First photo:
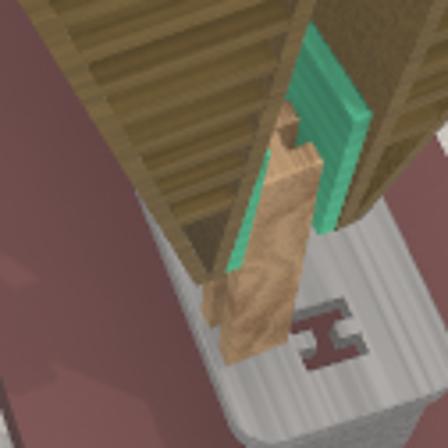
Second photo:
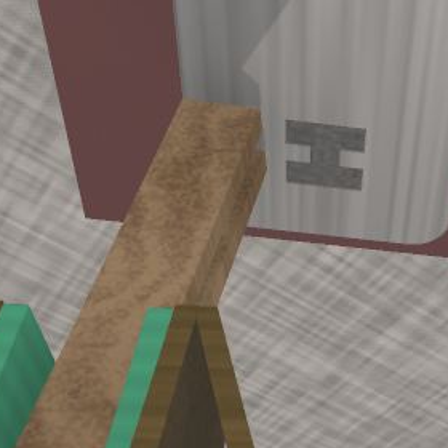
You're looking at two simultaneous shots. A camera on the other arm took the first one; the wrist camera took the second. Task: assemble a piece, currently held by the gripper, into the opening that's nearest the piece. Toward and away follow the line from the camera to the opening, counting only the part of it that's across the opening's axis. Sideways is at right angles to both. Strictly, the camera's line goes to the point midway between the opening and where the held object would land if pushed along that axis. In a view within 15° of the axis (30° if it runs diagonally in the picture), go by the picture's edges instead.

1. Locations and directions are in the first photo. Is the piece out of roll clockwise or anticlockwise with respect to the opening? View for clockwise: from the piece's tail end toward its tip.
anticlockwise
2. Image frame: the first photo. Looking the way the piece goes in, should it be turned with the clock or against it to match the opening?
With it
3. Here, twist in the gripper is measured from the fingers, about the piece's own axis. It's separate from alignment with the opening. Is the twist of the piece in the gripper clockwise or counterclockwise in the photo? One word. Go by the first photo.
clockwise
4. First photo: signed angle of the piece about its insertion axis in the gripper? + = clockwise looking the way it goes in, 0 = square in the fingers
+3°
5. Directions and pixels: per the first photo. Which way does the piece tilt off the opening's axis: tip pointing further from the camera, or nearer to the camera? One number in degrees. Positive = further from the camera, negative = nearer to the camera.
6
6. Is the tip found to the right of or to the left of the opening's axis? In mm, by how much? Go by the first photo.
11 mm left
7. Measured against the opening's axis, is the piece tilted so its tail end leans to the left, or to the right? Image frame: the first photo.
left
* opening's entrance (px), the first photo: (325, 333)
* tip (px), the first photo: (243, 328)
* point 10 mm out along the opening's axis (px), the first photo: (339, 297)
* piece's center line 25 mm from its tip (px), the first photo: (255, 245)
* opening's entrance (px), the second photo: (324, 156)
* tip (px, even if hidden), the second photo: (227, 132)
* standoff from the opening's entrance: 2 mm
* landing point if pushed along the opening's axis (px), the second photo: (230, 122)
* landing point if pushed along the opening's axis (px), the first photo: (241, 334)
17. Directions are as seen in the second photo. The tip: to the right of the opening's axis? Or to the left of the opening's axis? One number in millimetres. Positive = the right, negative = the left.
-11
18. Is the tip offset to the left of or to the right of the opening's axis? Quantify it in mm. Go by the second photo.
11 mm left
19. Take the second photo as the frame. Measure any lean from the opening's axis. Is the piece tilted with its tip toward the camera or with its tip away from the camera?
It's tilted 4° with its tip toward the camera.
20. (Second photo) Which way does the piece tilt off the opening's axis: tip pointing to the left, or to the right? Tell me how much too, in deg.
5 degrees right
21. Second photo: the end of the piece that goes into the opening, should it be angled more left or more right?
left
